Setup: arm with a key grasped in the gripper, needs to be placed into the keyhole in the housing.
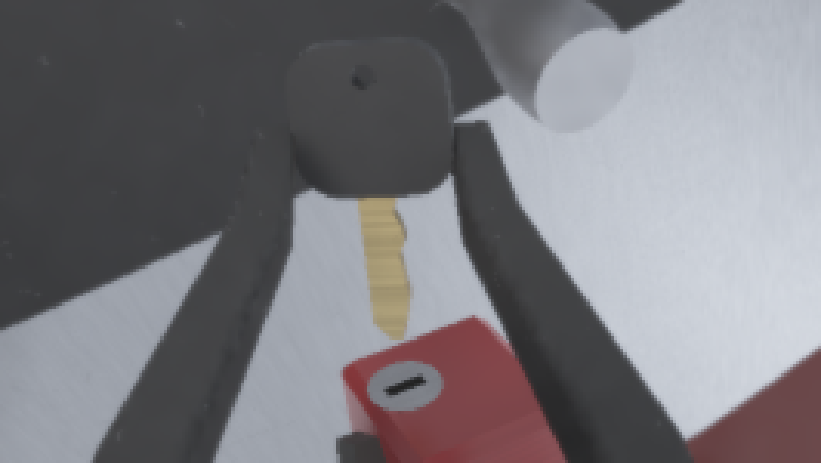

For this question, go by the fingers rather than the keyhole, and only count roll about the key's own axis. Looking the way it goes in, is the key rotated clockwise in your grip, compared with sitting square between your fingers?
Yes
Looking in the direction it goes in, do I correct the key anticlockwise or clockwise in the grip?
anticlockwise
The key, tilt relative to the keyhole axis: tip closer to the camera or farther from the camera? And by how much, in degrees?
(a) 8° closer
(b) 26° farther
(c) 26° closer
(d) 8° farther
a
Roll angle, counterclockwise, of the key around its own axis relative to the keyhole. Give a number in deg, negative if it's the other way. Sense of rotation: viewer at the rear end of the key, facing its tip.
-34
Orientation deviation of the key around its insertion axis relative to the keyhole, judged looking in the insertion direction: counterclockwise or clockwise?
clockwise
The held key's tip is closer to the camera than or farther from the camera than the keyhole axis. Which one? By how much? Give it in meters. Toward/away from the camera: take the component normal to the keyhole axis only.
0.0000 m
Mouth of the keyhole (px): (405, 385)
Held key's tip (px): (398, 335)
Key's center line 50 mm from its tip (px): (361, 50)
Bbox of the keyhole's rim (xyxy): [382, 374, 427, 397]
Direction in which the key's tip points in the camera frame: [0.13, 0.97, 0.21]
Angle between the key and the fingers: 108°
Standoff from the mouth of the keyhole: 0.0115 m
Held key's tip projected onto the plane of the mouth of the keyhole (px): (405, 385)
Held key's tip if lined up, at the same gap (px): (398, 335)
